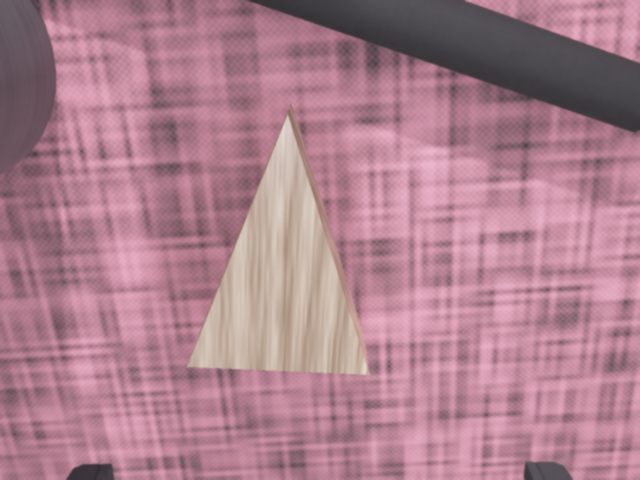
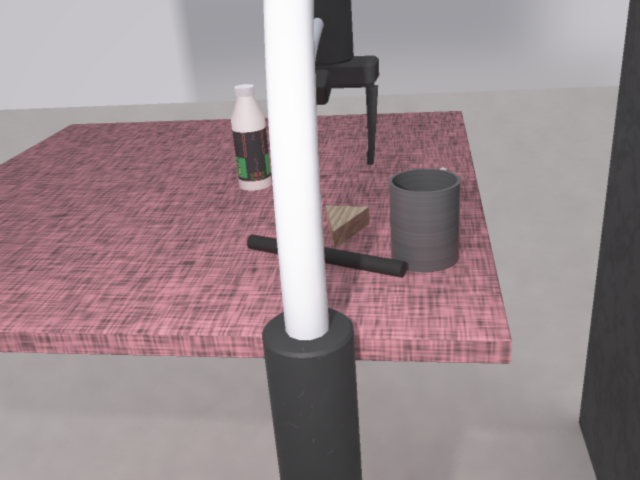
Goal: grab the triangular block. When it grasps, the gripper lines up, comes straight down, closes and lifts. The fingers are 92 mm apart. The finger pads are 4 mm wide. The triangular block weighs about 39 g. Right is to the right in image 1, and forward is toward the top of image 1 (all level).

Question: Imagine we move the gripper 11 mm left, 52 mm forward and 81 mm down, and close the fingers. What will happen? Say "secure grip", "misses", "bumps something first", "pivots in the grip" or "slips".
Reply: secure grip
